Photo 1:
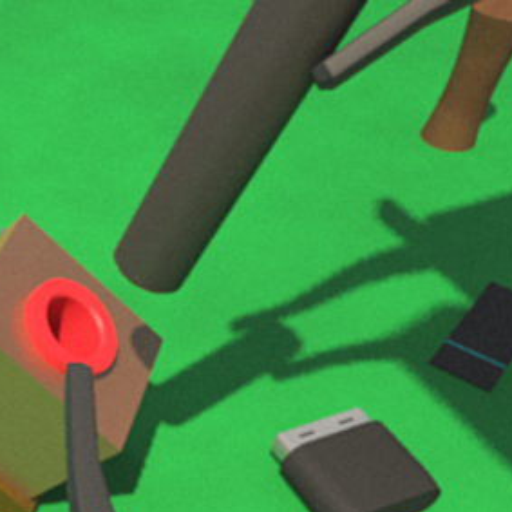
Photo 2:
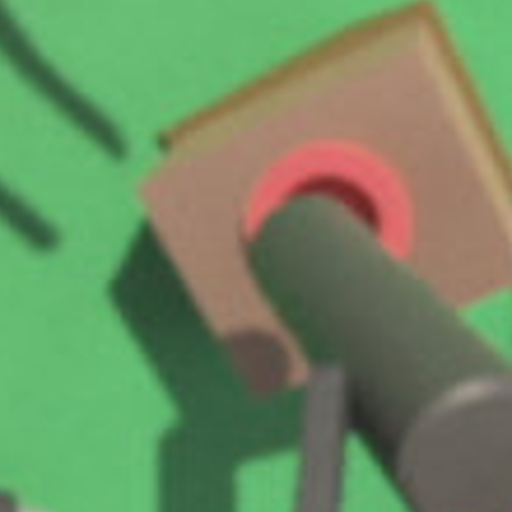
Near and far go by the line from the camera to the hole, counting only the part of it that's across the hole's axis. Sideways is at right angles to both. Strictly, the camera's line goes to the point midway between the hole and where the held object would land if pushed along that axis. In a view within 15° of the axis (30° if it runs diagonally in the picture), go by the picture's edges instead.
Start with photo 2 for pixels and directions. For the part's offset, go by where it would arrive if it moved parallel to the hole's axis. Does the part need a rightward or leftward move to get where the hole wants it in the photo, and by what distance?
Rightward, 2.0 mm
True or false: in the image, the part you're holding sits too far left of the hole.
True
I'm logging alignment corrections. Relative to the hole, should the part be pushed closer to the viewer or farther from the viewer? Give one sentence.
It should be pushed farther from the viewer.
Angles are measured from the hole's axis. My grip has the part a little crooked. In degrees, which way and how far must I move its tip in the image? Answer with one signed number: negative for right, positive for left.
-19°
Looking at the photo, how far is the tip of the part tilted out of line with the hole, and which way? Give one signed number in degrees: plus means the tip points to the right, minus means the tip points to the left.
-19°
